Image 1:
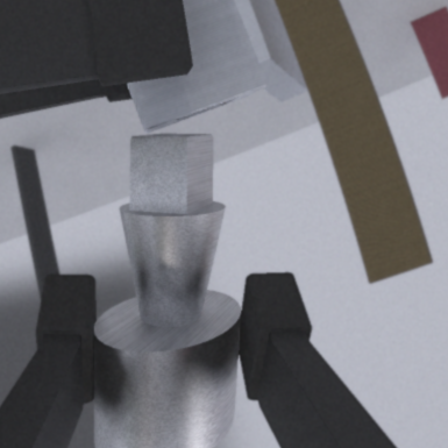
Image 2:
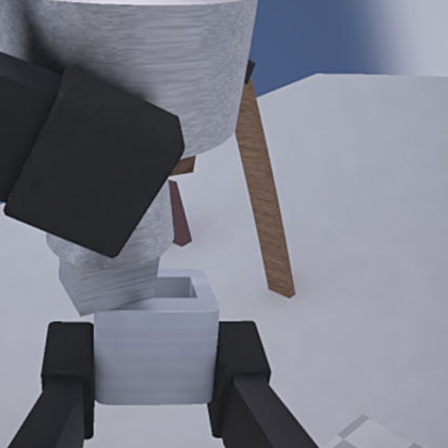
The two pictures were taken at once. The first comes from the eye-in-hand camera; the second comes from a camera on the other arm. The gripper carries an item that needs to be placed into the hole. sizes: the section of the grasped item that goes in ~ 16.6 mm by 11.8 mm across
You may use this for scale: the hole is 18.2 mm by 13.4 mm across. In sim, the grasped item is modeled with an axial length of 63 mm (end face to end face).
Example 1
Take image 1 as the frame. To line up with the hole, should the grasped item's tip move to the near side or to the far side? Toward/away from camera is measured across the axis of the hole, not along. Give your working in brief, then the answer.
Image 1: tip at [173, 134], hole at [204, 110]
Image 2: tip at [105, 290], hole at [154, 287]
Let g be the gap along the axis, d the offset away from image 1's camera, and s the offset to the right in image 1
s ≈ -7.9 mm
In image 1 it looks 2.4 mm out along the axis: 1.0 g + 0.03 d = 2.4
In image 2 it looks -10.1 mm across the axis (right is positive): 0.98 d - 0.18 s = -10.1
Solving: g = 2.8 mm, d = -11.8 mm
Answer: Far side
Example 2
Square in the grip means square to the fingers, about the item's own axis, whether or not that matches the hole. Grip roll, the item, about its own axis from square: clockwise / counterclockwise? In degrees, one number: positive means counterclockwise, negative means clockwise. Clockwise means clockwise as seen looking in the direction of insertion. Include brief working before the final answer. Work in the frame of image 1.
Across its tip, its midline runs from [148, 134] to [199, 135]
Square in the fingers, that would run from [145, 134] to [200, 134]
So it's rolled about 25° counterclockwise
Answer: 25
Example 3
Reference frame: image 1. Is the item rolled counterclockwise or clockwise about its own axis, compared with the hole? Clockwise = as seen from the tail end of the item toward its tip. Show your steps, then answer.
Across its tip, its midline runs from [148, 134] to [199, 135]
Matched to the hole, that would run from [145, 134] to [200, 134]
So it's rolled about 25° counterclockwise
Answer: Counterclockwise
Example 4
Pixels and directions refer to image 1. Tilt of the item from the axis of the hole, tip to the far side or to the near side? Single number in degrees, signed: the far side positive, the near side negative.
-2
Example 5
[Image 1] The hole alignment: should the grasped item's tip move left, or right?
Right
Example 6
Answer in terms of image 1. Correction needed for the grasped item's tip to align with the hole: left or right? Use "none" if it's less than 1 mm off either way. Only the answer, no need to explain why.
Right
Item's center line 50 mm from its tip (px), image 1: [169, 367]
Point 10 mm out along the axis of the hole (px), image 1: [220, 153]
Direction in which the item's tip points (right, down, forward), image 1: [0.00, -1.00, -0.03]
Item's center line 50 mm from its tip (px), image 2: [127, 61]
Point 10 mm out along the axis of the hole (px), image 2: [155, 244]
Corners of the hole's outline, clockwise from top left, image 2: [113, 276], [190, 276], [197, 297], [114, 298]
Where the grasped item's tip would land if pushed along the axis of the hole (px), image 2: [105, 302]
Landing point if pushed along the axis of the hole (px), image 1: [168, 122]
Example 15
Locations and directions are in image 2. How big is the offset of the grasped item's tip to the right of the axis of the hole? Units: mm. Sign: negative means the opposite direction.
-10.5
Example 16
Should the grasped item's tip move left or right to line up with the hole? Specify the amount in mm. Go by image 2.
Right, 10.5 mm
